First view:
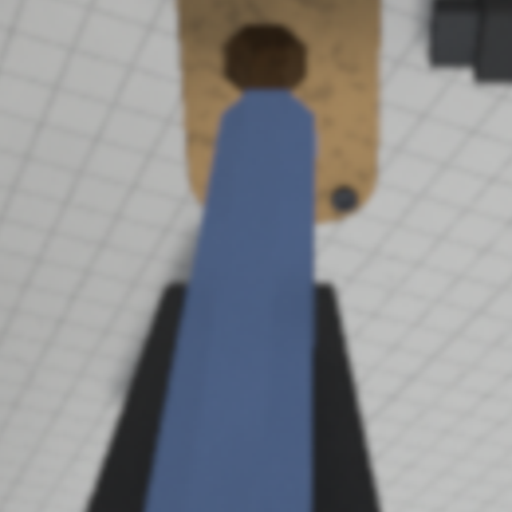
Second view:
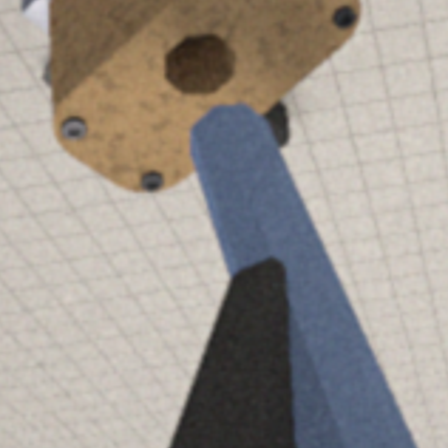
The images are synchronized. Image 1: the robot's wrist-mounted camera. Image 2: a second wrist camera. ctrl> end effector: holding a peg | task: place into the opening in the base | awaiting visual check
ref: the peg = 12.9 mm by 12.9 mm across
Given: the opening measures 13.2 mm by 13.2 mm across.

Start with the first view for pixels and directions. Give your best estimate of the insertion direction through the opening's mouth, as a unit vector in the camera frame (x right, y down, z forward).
[-0.02, -0.43, 0.90]
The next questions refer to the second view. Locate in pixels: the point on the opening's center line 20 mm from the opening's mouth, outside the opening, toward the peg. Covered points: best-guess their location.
(219, 125)
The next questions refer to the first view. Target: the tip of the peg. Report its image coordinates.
(269, 130)
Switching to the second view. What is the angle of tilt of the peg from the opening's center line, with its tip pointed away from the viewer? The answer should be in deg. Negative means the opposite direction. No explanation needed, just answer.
1
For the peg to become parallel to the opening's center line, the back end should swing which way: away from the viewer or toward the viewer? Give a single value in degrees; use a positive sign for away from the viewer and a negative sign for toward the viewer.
1
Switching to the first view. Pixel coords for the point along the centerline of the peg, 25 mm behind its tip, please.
(259, 231)
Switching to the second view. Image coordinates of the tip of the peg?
(227, 134)
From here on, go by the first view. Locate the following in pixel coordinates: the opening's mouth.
(265, 61)
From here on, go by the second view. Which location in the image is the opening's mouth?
(200, 65)
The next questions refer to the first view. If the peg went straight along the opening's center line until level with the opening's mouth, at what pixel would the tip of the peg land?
(276, 61)
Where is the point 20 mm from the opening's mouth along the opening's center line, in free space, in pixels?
(256, 126)
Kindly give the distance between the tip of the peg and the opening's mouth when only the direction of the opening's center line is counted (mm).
21
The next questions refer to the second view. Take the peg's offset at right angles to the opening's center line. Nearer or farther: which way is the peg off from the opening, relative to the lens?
Farther
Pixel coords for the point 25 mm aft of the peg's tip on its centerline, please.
(264, 228)
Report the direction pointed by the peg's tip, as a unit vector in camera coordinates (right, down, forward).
[-0.35, -0.52, 0.78]
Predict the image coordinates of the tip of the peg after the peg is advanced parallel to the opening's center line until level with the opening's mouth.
(206, 70)
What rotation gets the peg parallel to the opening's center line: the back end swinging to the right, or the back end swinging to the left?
Left
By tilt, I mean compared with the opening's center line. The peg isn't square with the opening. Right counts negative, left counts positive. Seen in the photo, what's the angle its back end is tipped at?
-2°
